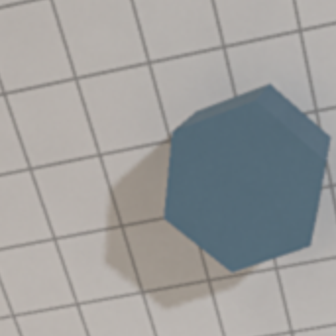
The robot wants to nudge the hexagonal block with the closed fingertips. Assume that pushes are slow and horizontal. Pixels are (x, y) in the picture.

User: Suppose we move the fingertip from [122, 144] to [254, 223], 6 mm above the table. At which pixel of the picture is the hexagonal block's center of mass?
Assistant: [251, 175]

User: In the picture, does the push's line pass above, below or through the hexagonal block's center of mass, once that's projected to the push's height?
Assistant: Below it

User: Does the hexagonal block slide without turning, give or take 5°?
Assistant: No
